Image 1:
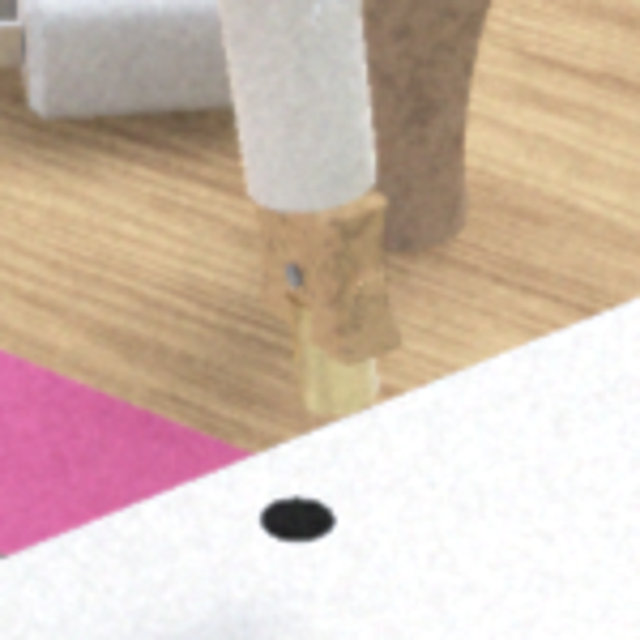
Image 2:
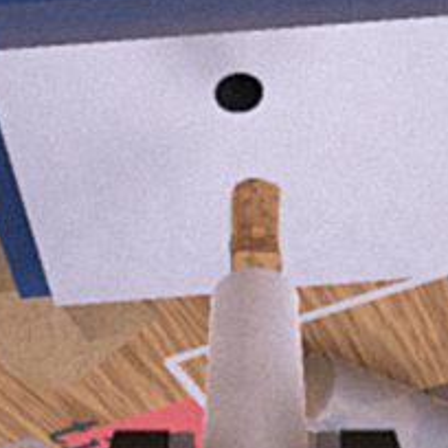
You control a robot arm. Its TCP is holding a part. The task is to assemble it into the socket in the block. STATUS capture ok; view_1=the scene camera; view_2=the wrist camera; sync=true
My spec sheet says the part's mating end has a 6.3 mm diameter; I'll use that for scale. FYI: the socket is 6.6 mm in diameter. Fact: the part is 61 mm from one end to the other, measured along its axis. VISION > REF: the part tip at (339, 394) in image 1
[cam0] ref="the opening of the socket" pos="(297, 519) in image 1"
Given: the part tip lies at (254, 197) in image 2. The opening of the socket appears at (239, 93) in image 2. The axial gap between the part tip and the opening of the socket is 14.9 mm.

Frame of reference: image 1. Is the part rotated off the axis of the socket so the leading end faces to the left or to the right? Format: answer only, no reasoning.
right

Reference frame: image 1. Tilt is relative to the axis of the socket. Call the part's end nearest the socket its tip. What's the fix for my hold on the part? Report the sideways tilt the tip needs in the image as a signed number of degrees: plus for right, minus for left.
-8.3°

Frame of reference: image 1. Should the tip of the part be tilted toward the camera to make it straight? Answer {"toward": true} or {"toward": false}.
{"toward": false}

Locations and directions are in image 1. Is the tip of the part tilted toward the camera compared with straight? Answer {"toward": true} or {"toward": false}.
{"toward": true}

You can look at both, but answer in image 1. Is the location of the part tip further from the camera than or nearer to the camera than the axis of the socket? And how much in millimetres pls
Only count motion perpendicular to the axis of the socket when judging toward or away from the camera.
nearer, 2.6 mm
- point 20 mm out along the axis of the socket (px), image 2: (250, 205)
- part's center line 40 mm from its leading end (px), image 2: (254, 435)
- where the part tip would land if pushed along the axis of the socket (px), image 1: (333, 540)
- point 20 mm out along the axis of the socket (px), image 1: (304, 322)
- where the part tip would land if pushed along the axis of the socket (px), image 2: (246, 116)

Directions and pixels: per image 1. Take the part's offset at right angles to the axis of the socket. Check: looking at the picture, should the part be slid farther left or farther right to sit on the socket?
Farther left

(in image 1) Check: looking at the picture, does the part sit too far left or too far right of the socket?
Too far right
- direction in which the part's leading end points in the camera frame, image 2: [0.00, -0.79, 0.62]

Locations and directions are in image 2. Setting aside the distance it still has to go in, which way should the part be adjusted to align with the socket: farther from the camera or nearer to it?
Nearer

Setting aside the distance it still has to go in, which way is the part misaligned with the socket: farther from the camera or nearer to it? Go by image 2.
Farther
